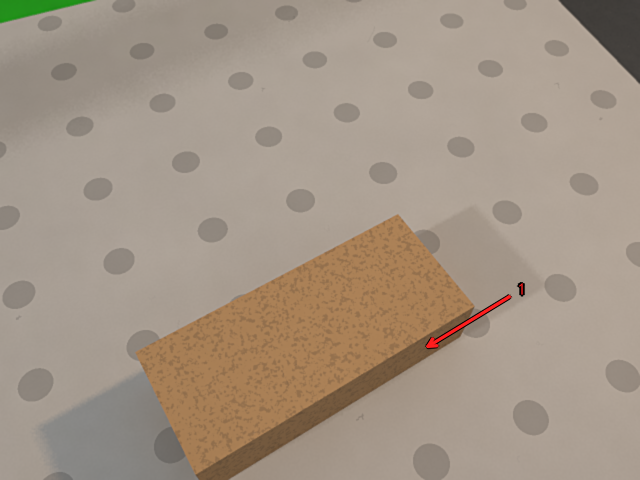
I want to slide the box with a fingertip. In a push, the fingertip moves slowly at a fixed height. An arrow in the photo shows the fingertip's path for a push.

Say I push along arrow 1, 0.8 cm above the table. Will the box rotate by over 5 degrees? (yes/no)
yes
